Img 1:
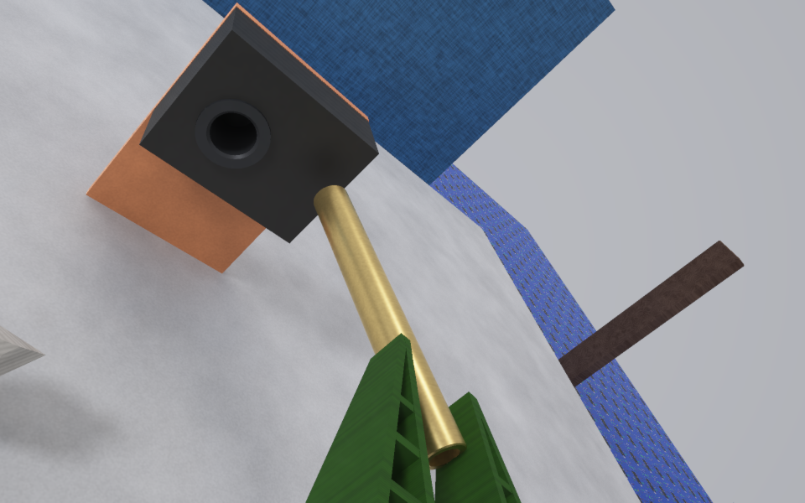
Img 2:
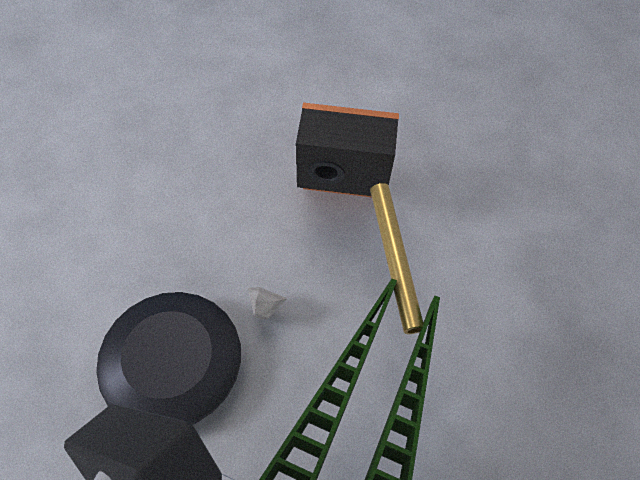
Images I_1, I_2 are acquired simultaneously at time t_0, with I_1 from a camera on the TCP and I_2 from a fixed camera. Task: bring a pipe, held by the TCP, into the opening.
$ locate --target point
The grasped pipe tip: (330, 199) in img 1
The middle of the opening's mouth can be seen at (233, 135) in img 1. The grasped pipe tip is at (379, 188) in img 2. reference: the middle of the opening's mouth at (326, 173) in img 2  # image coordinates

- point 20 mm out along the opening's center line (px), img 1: (229, 166)
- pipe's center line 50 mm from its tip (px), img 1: (387, 328)
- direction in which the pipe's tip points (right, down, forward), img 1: [-0.35, -0.70, 0.62]
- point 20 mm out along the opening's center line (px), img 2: (322, 202)
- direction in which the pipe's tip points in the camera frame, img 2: [-0.16, -0.87, 0.46]
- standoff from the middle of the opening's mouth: 10 mm
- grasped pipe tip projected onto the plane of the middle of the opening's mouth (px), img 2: (381, 174)
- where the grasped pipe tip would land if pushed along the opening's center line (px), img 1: (328, 183)
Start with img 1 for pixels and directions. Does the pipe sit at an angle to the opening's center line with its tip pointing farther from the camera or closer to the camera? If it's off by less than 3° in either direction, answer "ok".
closer
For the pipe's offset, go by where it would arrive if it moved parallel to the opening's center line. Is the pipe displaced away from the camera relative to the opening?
Yes
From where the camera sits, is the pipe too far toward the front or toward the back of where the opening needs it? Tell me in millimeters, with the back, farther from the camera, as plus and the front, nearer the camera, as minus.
+16 mm
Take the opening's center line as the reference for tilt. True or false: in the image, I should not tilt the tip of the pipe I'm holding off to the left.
True
